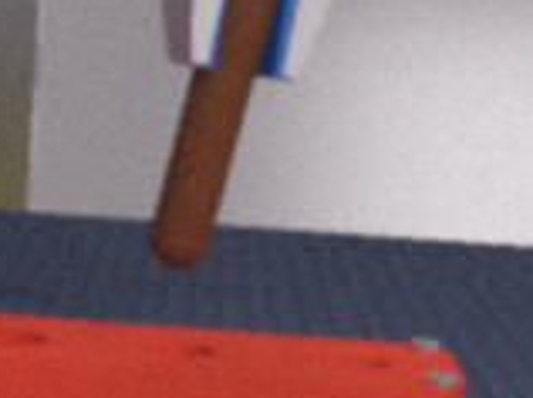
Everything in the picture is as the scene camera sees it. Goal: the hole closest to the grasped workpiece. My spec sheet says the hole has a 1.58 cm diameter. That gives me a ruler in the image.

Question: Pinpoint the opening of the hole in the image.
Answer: (178, 349)
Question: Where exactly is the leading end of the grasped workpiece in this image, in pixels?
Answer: (171, 267)
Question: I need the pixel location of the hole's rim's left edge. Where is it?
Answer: (142, 347)
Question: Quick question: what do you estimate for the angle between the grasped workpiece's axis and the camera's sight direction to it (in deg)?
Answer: 82
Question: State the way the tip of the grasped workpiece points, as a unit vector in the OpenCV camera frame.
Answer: [-0.24, 0.95, 0.22]
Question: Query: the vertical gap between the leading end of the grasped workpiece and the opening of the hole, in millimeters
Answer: 17
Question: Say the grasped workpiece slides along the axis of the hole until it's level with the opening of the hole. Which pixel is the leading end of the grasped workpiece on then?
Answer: (166, 343)
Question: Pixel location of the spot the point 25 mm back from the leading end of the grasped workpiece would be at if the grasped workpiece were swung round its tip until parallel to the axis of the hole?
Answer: (180, 153)
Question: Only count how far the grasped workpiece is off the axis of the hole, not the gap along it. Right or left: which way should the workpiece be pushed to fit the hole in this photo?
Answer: It should be pushed to the right.
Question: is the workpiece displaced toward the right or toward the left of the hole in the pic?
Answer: toward the left
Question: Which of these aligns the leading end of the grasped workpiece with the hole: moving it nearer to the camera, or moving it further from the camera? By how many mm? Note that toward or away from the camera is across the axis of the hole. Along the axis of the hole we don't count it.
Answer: Hard to tell from this view: somewhere between 9 mm nearer and 8 mm further. A closer look or another angle would help.
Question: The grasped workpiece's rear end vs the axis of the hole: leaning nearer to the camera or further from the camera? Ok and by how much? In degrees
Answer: 0°
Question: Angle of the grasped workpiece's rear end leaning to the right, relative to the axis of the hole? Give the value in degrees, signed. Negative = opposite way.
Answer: 11
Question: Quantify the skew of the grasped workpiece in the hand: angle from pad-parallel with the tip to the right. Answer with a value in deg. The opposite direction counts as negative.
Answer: -4
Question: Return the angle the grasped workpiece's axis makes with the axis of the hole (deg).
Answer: 11
